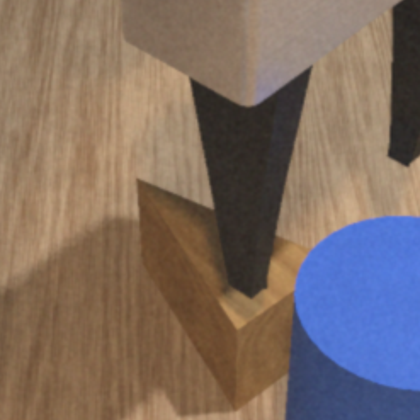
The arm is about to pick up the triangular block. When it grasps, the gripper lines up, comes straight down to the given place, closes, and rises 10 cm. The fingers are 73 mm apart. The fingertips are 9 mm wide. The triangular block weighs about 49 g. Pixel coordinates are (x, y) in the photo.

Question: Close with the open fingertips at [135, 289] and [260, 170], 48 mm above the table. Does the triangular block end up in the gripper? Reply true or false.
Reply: false
